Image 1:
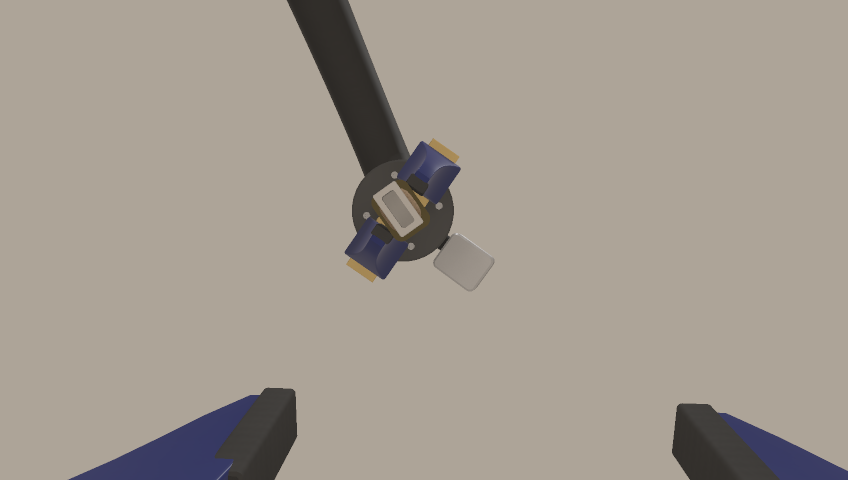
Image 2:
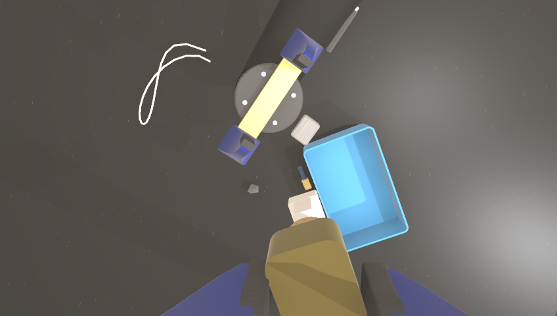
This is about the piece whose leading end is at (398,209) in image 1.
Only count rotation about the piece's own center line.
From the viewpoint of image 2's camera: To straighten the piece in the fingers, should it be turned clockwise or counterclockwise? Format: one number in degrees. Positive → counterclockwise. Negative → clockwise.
-20
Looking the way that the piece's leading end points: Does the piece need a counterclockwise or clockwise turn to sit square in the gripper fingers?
Clockwise
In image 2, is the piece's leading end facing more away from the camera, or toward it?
Away
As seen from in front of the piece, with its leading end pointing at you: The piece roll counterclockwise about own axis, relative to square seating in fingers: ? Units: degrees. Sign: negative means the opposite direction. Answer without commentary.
-20
